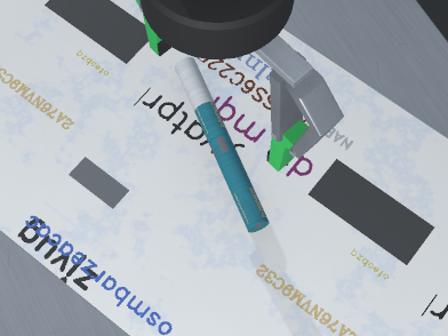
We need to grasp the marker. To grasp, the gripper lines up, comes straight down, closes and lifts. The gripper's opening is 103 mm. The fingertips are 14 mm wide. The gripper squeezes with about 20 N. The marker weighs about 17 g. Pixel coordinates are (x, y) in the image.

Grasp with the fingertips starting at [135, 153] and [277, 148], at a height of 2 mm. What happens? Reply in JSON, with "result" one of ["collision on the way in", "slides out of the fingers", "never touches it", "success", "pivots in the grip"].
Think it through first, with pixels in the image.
Way in: clear.
The fingers overlap it by 14 mm from their tips.
Width at the pads: 18 mm
Once gripped, the pads press on it head-on.
Weight: about 17 g
Center of mass: [220, 141], 5 mm horizontally from the middle of where it's gripped
The pads can hold that.
Answer: {"result": "success"}
